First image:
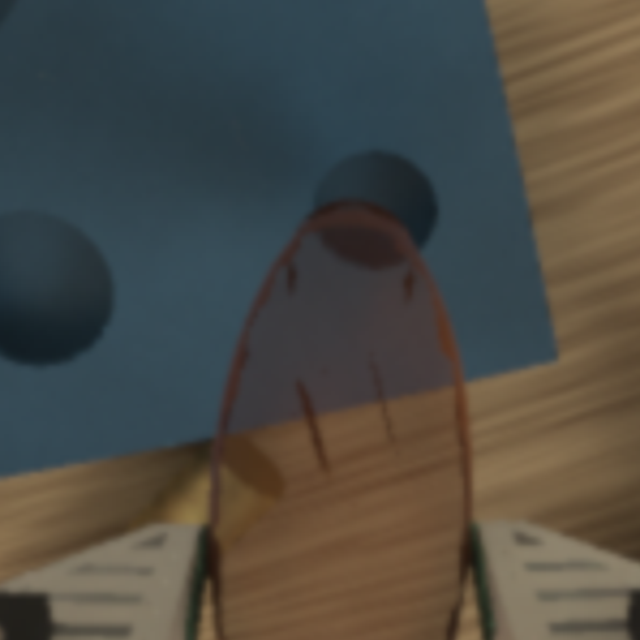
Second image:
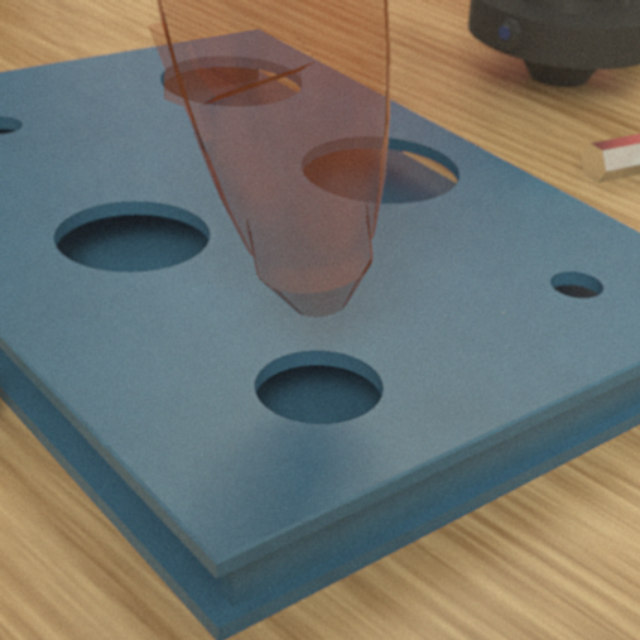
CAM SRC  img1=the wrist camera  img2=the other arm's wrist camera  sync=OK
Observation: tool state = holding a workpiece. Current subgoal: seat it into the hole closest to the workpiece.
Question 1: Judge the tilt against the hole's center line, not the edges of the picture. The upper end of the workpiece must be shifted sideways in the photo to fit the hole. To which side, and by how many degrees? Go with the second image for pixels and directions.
Right, 9.0°

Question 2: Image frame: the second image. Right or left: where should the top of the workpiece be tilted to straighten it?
right

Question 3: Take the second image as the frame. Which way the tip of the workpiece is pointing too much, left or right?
It points too much to the right.

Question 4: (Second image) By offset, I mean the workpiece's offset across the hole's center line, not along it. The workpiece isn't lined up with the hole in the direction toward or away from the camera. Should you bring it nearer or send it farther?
Nearer

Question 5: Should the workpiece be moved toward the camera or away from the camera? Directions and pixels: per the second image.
toward the camera

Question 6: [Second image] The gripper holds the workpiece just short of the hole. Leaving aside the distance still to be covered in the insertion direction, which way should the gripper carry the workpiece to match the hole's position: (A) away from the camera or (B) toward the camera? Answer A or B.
B

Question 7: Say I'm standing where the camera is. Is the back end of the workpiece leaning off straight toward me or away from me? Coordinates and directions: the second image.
Toward
